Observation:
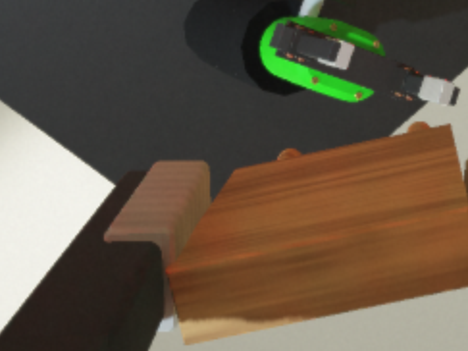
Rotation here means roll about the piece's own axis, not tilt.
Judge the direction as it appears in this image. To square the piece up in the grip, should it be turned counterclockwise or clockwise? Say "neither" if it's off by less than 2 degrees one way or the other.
clockwise
